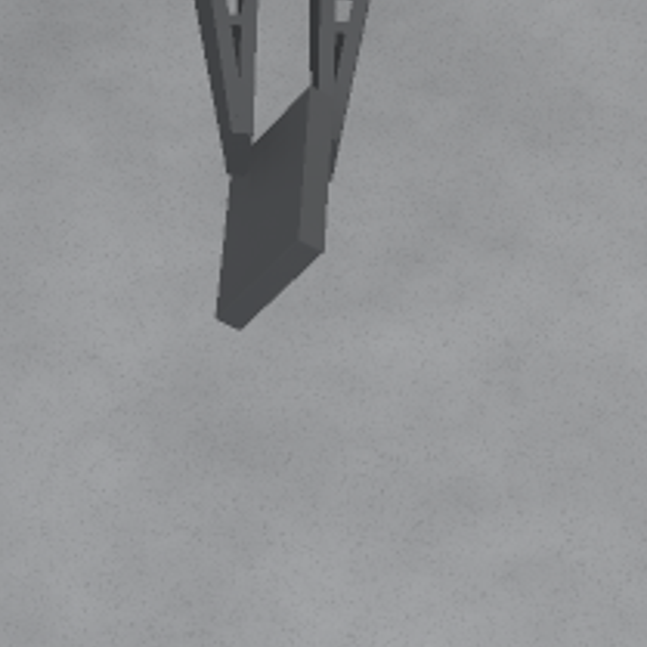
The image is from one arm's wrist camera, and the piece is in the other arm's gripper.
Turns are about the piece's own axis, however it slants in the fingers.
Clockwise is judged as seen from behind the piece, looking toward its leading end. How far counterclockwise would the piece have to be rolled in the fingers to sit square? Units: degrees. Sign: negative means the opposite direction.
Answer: -28.4
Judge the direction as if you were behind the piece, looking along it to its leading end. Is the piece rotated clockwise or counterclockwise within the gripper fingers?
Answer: counterclockwise
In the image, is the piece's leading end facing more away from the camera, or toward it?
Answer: toward
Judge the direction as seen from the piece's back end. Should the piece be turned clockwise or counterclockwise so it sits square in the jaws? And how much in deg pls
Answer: 28.4° clockwise
